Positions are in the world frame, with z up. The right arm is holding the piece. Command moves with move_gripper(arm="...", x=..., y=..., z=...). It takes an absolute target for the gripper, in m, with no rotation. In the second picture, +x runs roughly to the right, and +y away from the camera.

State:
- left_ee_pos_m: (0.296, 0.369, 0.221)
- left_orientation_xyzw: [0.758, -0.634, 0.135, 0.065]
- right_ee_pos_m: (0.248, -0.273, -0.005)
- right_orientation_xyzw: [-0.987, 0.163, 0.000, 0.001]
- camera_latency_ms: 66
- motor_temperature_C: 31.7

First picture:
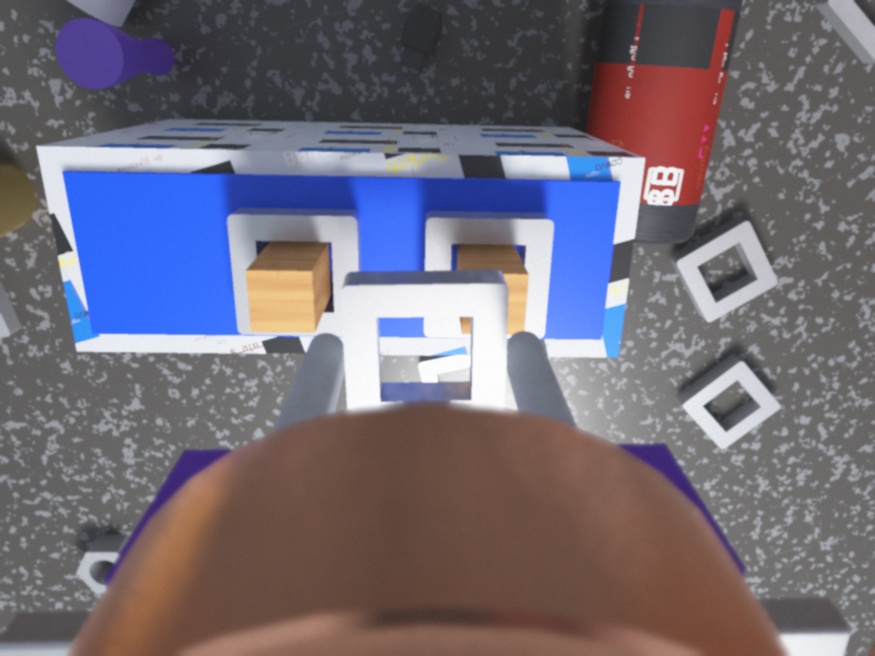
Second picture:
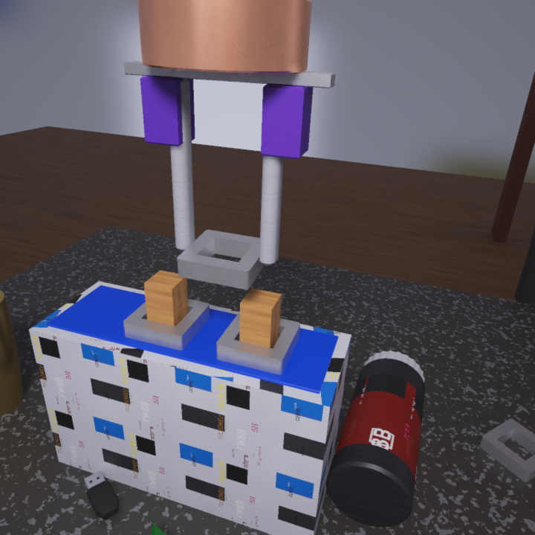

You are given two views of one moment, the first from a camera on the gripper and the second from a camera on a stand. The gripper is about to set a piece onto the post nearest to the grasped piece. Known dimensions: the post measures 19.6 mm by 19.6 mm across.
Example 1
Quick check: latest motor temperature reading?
31.7 C
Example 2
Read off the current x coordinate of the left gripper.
0.296
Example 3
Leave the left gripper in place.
move_gripper(arm="left", x=0.296, y=0.369, z=0.221)
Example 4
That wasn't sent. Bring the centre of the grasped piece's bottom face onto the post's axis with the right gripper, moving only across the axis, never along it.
move_gripper(arm="right", x=0.269, y=-0.276, z=-0.005)
